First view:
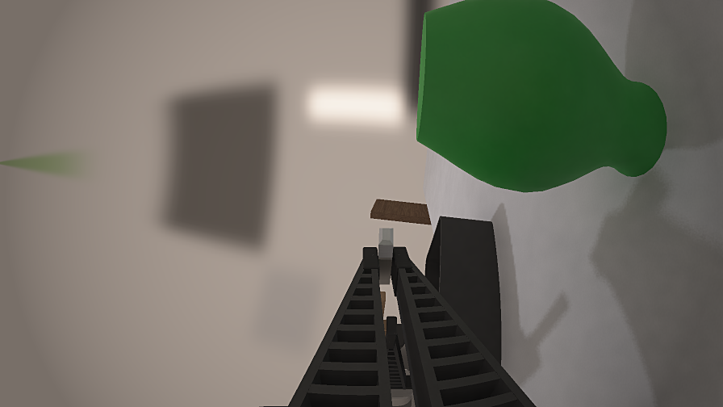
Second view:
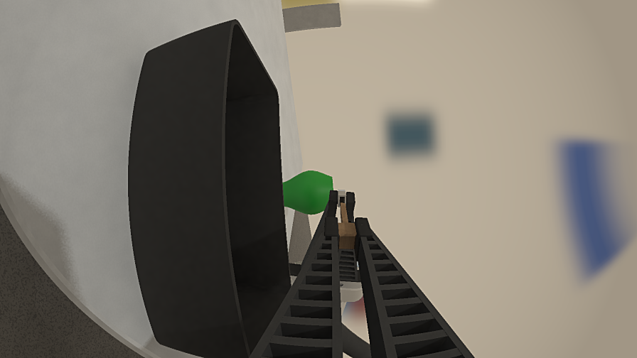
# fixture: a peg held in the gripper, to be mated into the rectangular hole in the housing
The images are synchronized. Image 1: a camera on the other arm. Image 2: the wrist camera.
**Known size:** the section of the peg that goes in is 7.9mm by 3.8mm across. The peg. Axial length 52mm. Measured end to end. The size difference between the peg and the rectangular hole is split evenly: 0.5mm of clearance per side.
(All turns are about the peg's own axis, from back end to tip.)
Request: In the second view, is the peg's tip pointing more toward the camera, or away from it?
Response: Away
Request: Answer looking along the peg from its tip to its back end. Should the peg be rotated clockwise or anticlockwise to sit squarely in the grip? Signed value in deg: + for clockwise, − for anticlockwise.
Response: 0
